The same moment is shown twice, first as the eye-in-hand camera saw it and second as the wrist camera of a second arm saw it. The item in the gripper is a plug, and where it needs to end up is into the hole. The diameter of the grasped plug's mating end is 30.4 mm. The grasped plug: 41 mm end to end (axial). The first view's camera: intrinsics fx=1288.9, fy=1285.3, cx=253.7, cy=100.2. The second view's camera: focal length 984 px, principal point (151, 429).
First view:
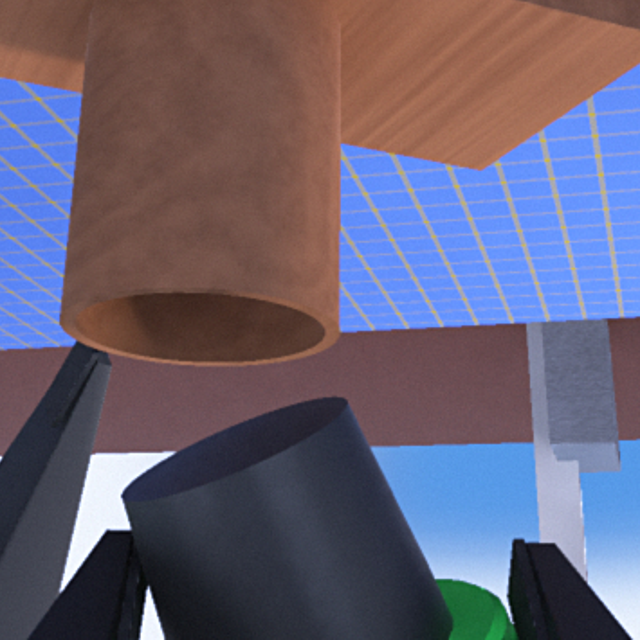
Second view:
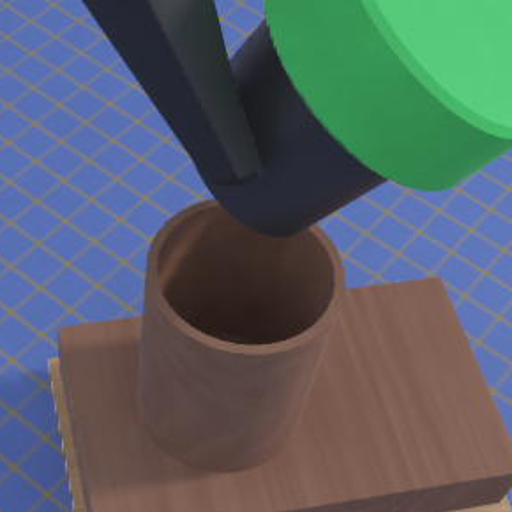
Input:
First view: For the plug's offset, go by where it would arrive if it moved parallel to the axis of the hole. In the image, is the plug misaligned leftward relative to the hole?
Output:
No

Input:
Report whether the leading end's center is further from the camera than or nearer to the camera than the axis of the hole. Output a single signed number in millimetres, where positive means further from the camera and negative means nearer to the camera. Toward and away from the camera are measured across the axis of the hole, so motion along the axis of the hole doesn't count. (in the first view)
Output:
-8.7

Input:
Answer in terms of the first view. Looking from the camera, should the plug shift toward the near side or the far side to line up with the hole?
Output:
Far side

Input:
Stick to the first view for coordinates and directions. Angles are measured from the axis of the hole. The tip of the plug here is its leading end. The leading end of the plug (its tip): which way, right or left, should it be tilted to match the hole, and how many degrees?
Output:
Right, 24°

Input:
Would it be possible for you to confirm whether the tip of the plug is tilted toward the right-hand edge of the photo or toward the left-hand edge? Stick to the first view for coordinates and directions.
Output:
It is tilted toward the left-hand edge.

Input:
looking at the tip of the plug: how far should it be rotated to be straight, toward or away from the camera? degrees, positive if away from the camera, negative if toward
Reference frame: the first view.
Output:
+22°

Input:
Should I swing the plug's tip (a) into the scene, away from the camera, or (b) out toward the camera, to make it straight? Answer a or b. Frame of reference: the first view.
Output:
a
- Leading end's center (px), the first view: (234, 446)
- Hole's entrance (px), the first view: (200, 330)
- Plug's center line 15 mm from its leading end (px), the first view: (285, 573)
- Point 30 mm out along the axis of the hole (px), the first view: (187, 589)
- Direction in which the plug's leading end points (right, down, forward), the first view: [-0.37, -0.93, 0.06]
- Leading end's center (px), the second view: (253, 162)
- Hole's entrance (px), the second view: (246, 271)
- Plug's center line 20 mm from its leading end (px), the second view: (340, 89)
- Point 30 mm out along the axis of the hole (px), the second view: (273, 139)
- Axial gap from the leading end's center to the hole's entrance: 15.6 mm
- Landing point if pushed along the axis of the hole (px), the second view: (240, 227)
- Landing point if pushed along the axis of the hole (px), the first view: (239, 311)

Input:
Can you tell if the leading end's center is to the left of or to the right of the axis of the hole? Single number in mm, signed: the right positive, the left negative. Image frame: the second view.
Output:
-2.4

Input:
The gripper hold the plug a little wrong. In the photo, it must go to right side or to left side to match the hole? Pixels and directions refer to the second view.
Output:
Right side
